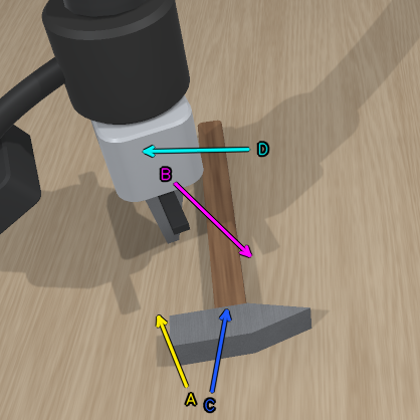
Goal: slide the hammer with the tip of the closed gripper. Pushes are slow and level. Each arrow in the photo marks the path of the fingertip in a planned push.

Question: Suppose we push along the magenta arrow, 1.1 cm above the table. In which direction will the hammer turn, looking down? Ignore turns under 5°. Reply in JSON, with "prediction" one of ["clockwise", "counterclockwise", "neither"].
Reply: {"prediction": "clockwise"}
